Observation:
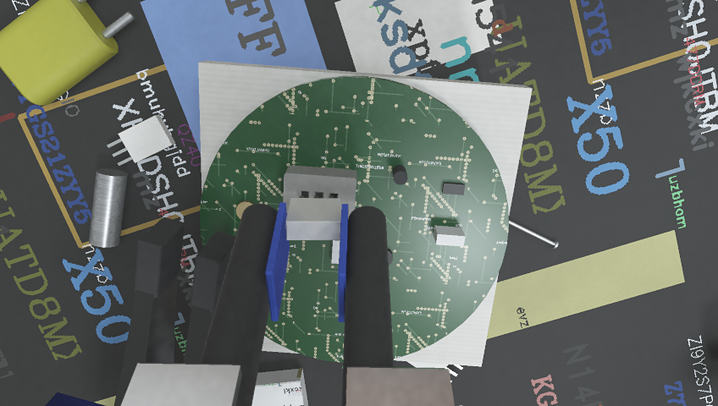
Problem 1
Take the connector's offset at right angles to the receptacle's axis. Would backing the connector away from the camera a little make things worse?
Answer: Yes
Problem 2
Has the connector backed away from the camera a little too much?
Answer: Yes
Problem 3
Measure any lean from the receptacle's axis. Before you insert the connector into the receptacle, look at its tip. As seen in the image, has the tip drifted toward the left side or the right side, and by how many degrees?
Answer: The left side, 3.4 degrees
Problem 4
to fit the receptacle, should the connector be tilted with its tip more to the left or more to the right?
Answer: right
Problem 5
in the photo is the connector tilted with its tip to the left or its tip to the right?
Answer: left
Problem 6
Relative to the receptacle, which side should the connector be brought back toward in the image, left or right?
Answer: Right
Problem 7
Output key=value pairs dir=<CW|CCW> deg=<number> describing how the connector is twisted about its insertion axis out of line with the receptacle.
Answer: dir=CCW deg=3.0
